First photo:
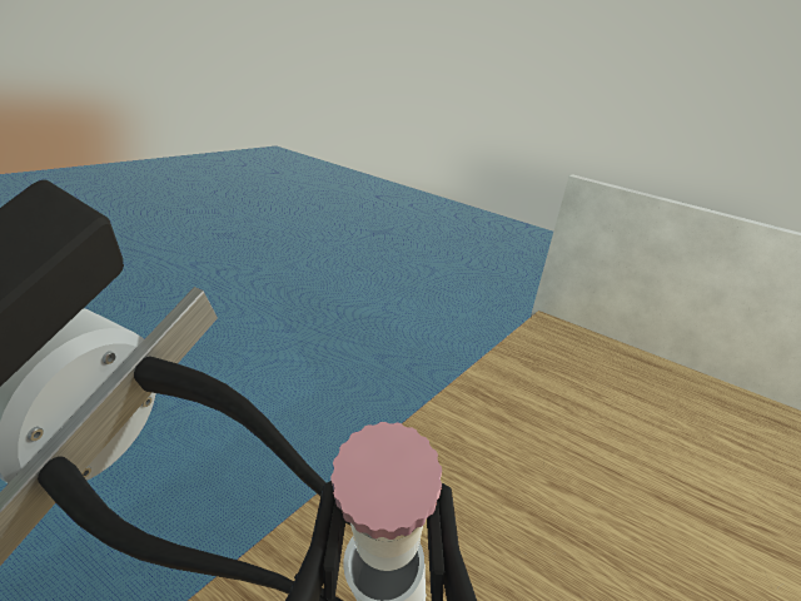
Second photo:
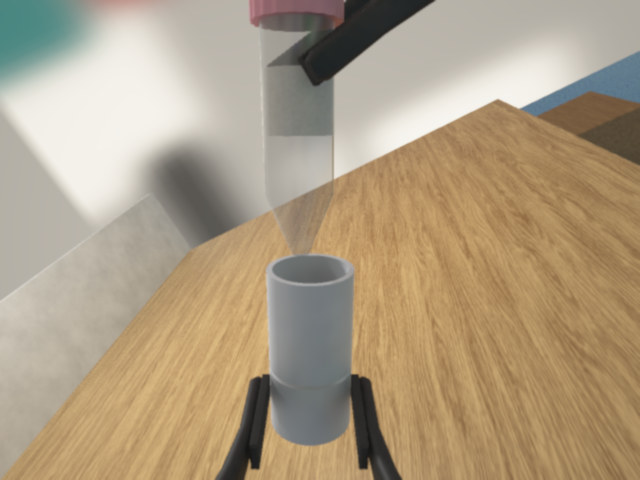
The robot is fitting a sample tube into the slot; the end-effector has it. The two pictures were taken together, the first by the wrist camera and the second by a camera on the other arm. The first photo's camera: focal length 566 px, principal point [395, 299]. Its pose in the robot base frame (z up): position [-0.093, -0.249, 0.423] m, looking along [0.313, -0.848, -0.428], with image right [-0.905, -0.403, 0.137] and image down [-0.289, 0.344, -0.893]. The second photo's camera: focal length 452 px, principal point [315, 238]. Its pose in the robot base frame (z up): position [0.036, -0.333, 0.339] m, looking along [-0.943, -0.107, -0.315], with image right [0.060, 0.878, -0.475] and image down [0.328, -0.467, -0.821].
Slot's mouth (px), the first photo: [383, 561]
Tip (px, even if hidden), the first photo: [387, 548]
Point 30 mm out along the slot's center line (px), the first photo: [374, 527]
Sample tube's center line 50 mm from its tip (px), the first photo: [386, 484]
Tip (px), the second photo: [300, 253]
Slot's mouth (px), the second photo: [310, 268]
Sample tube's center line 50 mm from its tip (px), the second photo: [296, 24]
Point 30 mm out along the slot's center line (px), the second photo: [310, 140]
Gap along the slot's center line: 0.37 cm
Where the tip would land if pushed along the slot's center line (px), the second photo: [300, 268]
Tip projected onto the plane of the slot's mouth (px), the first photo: [388, 552]
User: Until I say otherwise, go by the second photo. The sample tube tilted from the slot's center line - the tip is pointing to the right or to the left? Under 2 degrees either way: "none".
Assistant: none
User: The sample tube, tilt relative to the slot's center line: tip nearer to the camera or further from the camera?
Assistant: Nearer
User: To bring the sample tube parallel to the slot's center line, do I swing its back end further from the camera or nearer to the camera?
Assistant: Nearer
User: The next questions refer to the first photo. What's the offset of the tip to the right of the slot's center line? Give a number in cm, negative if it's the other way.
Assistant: +0.11
